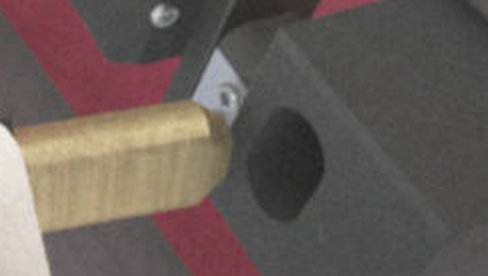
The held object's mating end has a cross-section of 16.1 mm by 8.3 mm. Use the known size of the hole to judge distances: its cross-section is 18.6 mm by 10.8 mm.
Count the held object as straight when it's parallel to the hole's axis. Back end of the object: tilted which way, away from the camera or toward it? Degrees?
Away from the camera, 7.7°
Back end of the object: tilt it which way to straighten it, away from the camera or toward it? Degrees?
Toward the camera, 7.7°
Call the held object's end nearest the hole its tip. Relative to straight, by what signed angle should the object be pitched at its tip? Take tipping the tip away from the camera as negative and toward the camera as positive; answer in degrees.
-7.7°
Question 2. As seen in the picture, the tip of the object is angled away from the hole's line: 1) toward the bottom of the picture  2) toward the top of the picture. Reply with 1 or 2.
1
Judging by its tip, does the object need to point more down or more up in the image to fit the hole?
up
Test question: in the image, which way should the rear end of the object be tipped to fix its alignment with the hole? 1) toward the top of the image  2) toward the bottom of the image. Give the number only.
2
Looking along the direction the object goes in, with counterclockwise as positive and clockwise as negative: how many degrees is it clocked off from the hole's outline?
11.7°
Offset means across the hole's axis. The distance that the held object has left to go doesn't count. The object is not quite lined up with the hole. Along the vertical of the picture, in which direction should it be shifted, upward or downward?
Downward
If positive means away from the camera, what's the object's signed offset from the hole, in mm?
+4.8 mm
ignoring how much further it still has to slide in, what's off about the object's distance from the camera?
it's too far
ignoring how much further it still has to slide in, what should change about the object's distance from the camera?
make it closer
